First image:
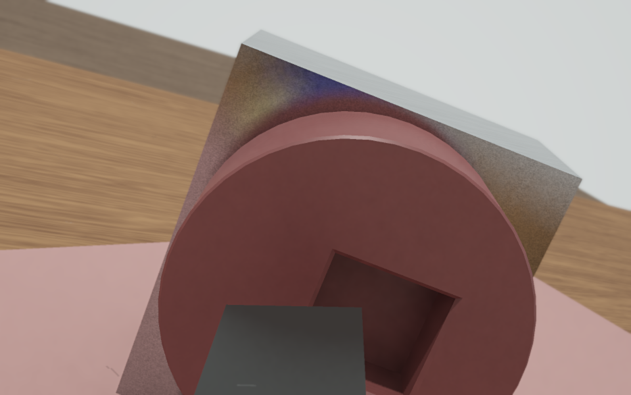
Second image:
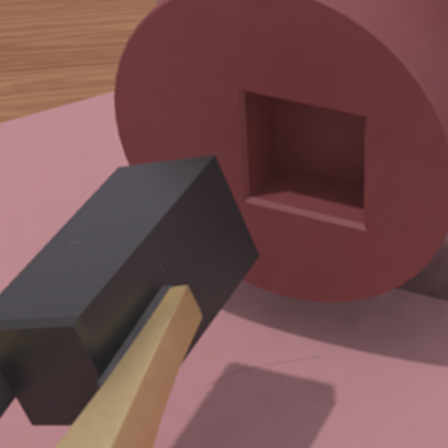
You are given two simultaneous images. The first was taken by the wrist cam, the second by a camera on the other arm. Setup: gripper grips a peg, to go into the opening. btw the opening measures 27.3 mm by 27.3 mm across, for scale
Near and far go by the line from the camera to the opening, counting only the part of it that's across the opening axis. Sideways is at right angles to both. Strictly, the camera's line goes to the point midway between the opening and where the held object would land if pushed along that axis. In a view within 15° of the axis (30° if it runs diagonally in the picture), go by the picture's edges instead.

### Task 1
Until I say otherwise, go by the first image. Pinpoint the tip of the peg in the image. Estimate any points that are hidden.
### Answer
(294, 364)

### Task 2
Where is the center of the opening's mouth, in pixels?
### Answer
(370, 333)

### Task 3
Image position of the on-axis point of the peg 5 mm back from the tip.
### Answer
(292, 377)

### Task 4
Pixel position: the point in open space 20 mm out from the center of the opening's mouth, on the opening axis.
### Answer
(374, 380)

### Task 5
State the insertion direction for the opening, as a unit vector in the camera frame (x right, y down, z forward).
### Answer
[0.03, -0.27, 0.96]

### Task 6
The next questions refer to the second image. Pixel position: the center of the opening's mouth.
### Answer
(303, 161)

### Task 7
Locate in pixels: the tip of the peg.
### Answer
(191, 208)

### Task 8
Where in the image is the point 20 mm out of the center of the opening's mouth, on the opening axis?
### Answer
(264, 212)

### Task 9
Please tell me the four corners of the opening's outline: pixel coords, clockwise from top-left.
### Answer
(242, 93), (363, 119), (362, 226), (248, 199)

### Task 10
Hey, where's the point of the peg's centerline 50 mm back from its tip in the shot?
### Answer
(64, 362)

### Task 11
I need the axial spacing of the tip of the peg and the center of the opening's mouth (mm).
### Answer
22 mm

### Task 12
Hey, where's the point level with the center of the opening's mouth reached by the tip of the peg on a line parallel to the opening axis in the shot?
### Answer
(237, 151)

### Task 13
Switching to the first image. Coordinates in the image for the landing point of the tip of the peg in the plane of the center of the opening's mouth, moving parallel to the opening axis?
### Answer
(300, 313)

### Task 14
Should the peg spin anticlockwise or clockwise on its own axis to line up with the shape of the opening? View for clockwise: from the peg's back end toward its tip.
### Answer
Clockwise

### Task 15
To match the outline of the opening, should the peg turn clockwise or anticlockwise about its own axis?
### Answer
Clockwise

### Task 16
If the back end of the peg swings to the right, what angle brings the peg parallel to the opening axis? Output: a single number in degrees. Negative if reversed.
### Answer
0.0

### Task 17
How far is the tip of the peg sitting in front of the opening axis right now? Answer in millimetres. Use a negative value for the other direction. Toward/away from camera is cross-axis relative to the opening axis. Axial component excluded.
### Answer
4
